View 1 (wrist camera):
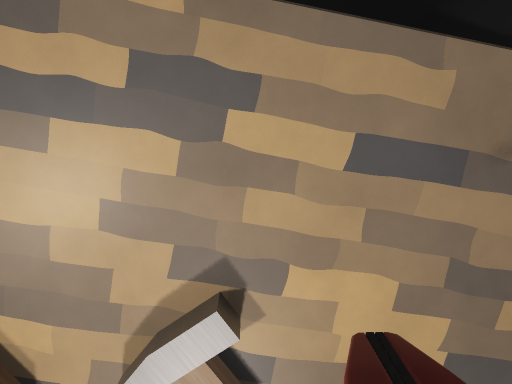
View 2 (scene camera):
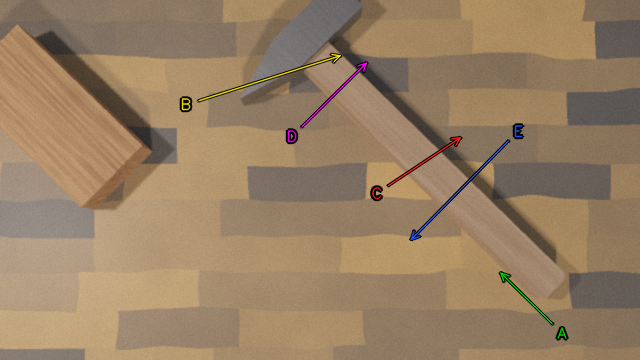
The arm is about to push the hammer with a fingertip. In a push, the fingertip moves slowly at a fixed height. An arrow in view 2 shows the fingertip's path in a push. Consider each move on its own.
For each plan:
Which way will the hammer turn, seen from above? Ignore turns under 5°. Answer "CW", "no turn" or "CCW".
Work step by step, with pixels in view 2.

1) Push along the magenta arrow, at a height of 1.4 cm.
Center of mass: [321, 56]
Path: [301, 126] to [366, 63]
Looking along the push, its line passes 2.6 cm right of the center of mass.
Pushing on the right turns it counterclockwise.
Answer: CCW

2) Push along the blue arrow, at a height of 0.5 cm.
Center of mass: [321, 56]
Path: [508, 140] to [411, 239]
Looking along the push, its line passes 13.4 cm left of the center of mass.
Pushing on the left turns it clockwise.
Answer: CW
